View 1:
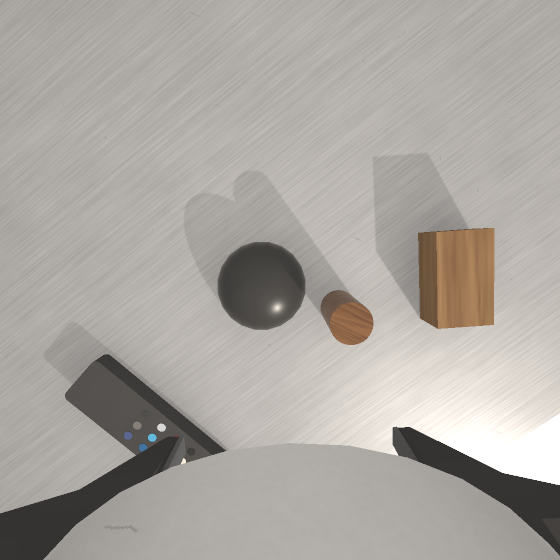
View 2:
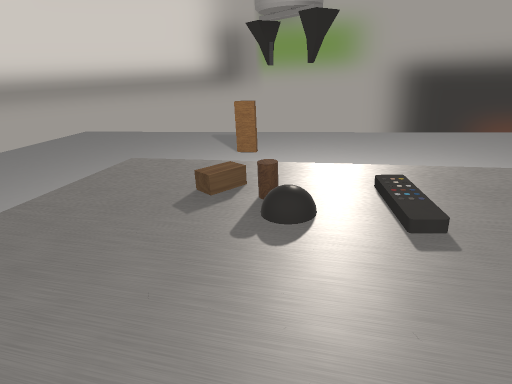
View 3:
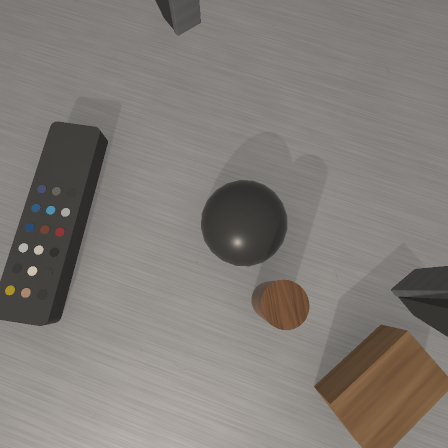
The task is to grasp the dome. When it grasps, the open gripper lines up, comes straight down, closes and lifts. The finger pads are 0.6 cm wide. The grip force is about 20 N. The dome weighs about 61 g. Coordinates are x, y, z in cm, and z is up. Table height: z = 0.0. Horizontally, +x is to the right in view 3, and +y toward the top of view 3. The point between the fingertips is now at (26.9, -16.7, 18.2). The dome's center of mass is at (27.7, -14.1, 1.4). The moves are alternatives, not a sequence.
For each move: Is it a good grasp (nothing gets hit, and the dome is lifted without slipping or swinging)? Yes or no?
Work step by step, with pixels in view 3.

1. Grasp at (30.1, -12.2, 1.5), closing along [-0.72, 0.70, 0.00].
Open fingertips: (245, 171) and (303, 223)
Their height above the table: 1.5 cm
Way in: clear.
The fingers overlap it by 1.0 cm from their tips.
They only catch its edge, so the first finger pushes it aside.
Answer: No

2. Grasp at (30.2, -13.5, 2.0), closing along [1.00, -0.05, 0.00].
Open fingertips: (237, 208) and (317, 212)
Their height above the table: 2.0 cm
Way in: a finger hits the dome at (238, 205).
Answer: No
